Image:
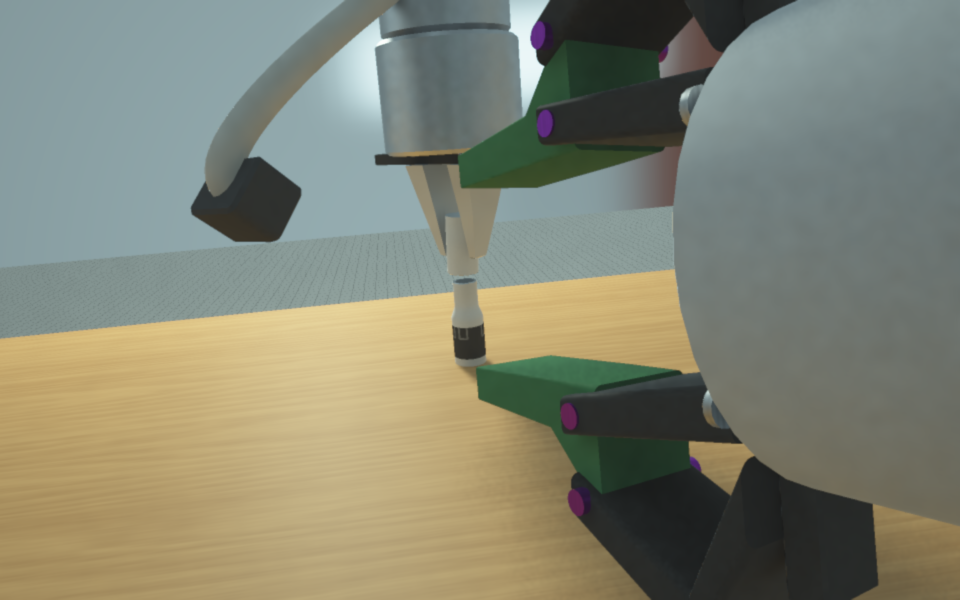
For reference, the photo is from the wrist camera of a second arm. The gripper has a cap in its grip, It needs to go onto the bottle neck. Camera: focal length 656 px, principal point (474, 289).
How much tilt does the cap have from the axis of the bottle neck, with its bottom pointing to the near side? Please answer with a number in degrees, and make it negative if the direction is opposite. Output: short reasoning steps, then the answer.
If it were straight, the cap would be seen about 77° from end-on
It's seen about 75° from end-on
Its tail end leans 77 - 75 = 2° to the near side, so its bottom points to the far side
Final answer: -2
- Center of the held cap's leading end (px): (463, 271)
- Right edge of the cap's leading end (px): (478, 271)
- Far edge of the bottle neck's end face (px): (464, 278)
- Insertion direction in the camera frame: [0.07, 0.97, 0.25]
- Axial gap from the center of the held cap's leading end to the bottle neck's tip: 3.7 mm
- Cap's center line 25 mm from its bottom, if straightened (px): (459, 225)
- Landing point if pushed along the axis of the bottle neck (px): (463, 278)
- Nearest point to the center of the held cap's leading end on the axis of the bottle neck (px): (464, 274)
